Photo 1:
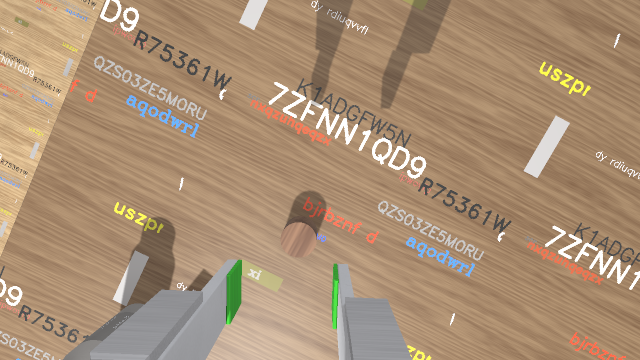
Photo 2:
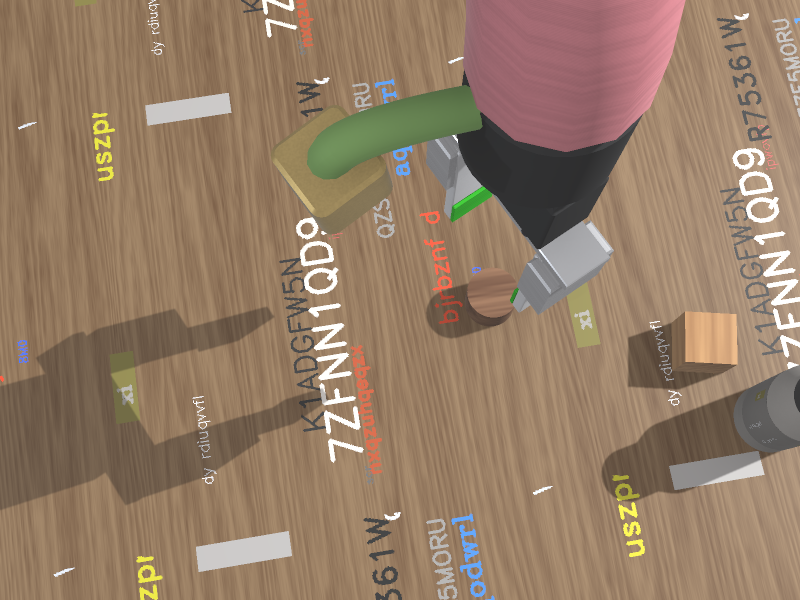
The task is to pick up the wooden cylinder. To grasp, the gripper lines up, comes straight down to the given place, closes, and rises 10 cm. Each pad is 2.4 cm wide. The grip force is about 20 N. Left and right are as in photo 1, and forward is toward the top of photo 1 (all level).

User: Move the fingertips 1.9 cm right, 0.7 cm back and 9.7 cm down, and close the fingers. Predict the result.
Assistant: A finger hits the wooden cylinder on the way in.

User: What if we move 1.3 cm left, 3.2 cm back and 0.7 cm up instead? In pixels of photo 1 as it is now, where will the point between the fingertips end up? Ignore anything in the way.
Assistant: (261, 348)

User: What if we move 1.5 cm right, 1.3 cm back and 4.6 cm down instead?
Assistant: (318, 272)

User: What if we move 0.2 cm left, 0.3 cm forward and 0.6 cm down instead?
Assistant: (284, 273)

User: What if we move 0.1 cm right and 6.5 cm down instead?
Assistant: (298, 244)

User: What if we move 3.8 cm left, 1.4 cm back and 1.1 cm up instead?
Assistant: (207, 319)

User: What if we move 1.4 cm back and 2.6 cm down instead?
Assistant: (292, 287)

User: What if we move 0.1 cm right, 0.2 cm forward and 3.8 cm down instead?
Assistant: (295, 255)
